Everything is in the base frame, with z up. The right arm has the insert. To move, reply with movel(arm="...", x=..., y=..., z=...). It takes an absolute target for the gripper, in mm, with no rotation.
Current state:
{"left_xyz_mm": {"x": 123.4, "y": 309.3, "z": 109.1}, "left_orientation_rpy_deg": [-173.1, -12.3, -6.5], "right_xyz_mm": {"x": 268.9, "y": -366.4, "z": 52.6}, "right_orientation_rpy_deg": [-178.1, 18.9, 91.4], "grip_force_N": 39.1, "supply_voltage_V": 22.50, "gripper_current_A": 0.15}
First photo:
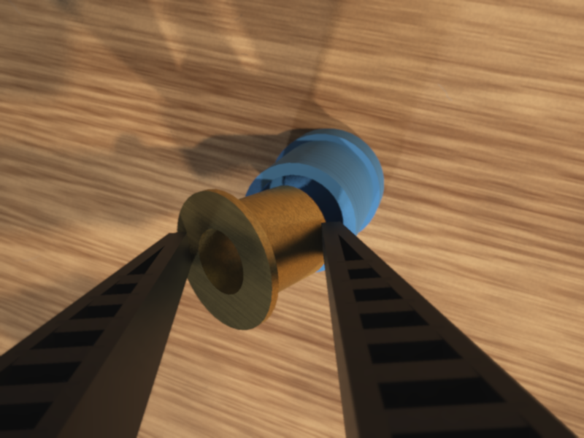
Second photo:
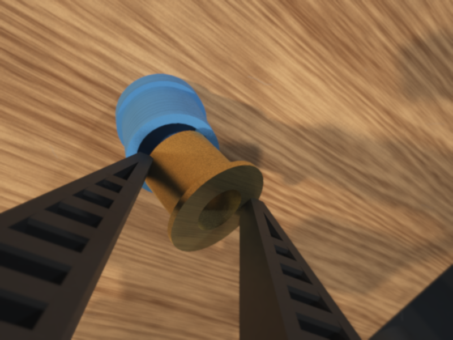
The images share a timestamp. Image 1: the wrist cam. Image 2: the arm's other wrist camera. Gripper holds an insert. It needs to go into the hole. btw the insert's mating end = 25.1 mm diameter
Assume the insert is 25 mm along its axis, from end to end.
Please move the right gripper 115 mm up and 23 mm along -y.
movel(arm="right", x=268.9, y=-389.4, z=167.6)
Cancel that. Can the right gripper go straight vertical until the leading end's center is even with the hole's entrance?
movel(arm="right", x=268.9, y=-366.4, z=47.4)
